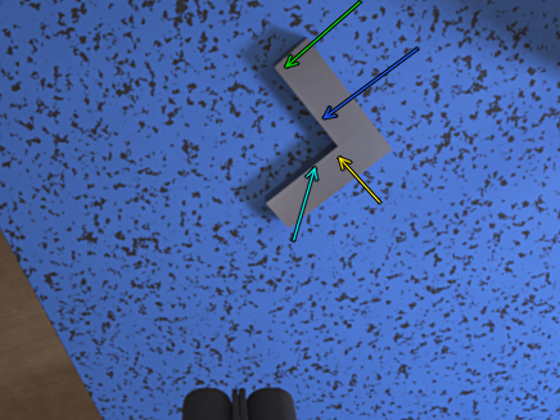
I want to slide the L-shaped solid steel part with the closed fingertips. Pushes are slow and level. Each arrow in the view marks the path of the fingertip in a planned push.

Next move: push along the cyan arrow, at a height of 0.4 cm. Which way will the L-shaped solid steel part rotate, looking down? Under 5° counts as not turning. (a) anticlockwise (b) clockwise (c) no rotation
b
